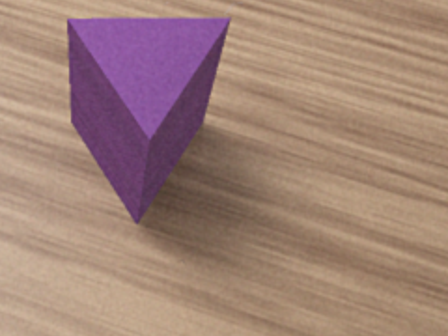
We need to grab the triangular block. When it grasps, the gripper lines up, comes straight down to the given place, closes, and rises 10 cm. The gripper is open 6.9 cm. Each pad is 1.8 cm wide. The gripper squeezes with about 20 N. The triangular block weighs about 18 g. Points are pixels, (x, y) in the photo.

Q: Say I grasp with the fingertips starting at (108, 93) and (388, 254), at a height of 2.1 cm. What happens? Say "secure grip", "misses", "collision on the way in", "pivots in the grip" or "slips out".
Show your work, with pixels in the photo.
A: Way in: a finger hits the triangular block at (93, 58).
Answer: collision on the way in
